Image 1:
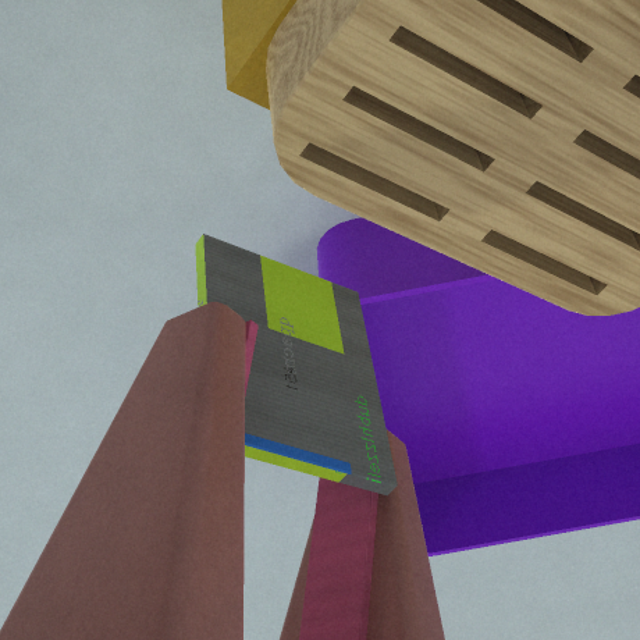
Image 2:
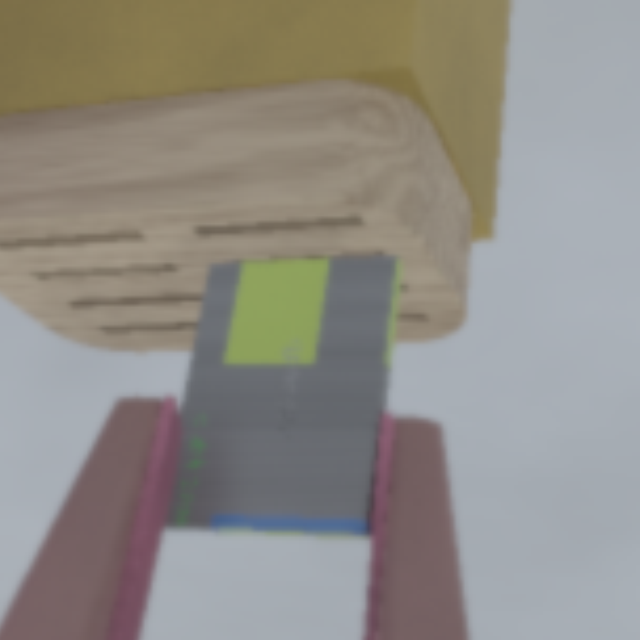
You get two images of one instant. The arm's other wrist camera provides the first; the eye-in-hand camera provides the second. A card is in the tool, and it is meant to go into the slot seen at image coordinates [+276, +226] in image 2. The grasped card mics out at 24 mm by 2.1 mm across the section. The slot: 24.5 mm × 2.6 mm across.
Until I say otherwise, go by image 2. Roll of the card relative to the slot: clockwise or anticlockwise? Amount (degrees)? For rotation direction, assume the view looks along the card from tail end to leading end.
anticlockwise, 1°
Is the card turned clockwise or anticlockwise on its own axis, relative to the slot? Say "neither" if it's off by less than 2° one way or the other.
neither
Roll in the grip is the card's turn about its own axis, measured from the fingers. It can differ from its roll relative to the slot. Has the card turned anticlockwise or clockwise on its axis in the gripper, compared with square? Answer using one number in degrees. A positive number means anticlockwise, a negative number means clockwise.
19
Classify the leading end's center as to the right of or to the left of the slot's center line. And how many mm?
right, 4 mm
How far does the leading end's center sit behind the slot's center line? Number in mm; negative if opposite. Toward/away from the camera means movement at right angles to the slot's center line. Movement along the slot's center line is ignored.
-15
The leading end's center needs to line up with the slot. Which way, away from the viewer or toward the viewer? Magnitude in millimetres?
away, 15 mm
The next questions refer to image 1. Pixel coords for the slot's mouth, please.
(377, 183)
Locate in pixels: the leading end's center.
(279, 268)
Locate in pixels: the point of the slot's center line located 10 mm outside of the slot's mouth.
(387, 229)
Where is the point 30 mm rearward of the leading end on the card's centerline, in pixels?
(303, 452)
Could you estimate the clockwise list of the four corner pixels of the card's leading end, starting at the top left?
(203, 232), (357, 291), (349, 300), (195, 243)
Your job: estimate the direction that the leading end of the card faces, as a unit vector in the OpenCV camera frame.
[-0.17, -0.63, 0.76]
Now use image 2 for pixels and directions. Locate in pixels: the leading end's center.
(304, 262)
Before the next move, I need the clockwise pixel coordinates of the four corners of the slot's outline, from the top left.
(189, 227), (359, 215), (365, 224), (198, 236)
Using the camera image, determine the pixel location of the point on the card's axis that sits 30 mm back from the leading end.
(264, 513)
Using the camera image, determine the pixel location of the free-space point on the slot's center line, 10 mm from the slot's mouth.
(266, 293)
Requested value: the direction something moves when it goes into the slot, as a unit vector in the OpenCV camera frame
[0.09, -0.88, 0.47]
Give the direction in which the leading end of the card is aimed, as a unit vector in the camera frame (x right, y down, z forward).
[0.11, -0.88, 0.47]
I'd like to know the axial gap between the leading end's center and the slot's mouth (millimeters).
12 mm
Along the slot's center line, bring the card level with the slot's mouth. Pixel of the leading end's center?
(315, 178)
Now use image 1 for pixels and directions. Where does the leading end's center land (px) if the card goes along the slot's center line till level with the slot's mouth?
(273, 212)
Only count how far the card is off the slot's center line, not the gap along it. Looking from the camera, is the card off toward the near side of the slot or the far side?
Far side
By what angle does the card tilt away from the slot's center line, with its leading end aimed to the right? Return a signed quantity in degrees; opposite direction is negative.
-1
